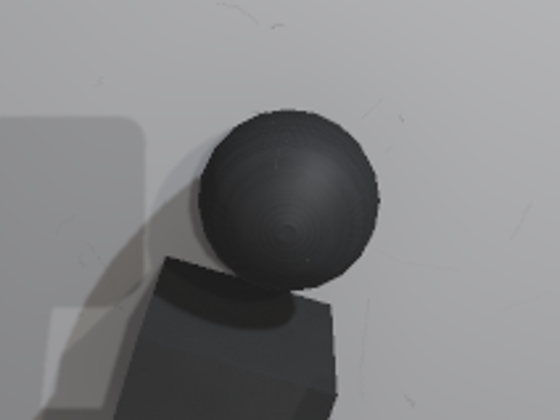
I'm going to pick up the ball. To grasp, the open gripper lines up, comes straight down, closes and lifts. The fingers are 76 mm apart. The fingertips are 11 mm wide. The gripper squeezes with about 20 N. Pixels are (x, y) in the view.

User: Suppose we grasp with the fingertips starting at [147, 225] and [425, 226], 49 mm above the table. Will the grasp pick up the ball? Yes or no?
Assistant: No
